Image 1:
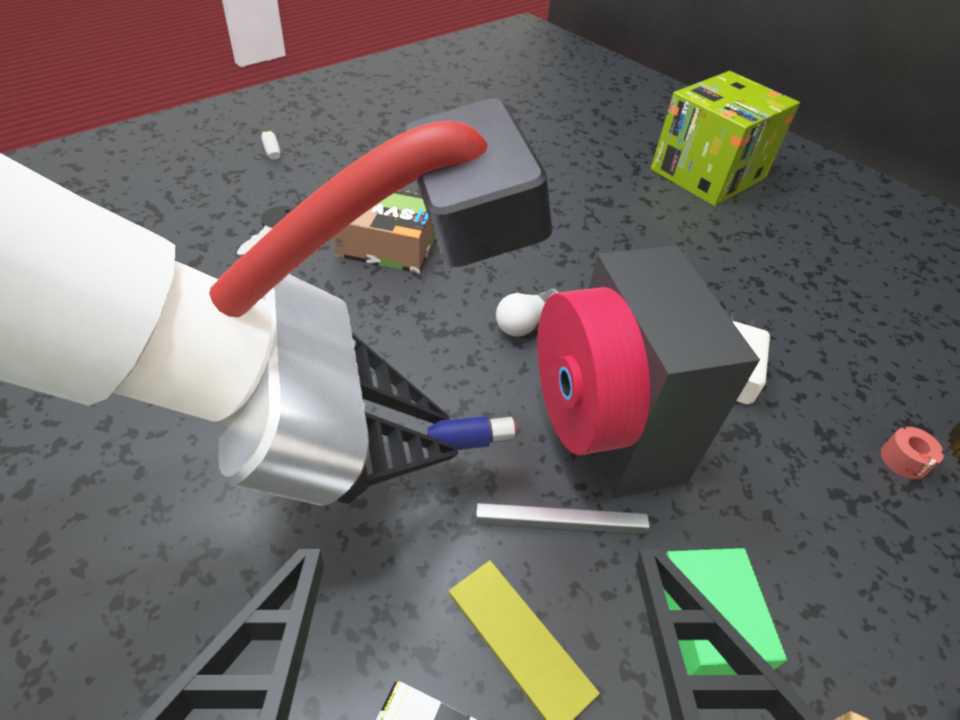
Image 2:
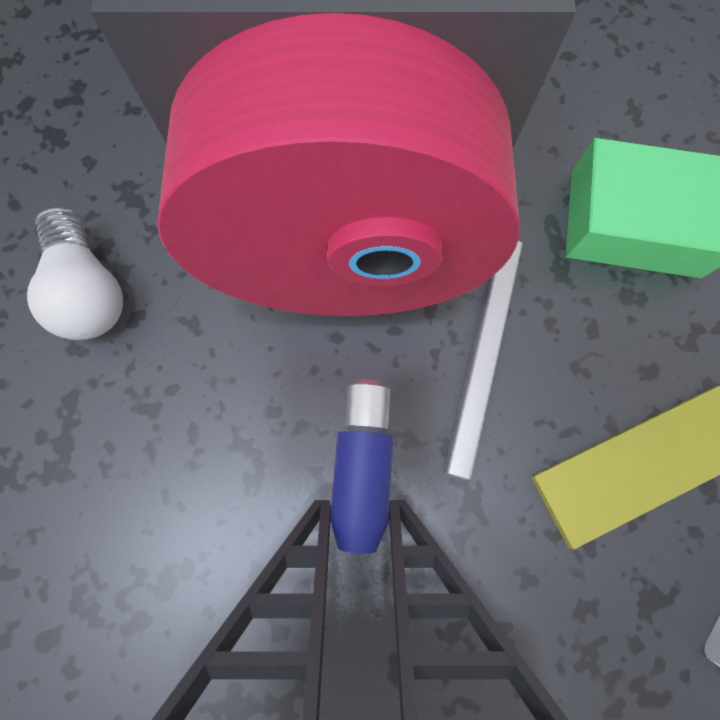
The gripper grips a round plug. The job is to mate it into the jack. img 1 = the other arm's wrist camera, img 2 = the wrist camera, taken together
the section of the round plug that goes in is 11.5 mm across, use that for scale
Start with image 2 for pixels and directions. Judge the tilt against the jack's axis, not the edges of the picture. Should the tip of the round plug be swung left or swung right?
It should be swung left.
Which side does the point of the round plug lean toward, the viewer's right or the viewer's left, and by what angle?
The viewer's right, 4.6°
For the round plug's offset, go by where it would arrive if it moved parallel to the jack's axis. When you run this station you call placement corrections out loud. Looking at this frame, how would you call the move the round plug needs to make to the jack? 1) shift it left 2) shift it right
2
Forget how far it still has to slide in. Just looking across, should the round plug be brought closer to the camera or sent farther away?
closer
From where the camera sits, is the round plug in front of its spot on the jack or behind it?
behind
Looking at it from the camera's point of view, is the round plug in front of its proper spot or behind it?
behind
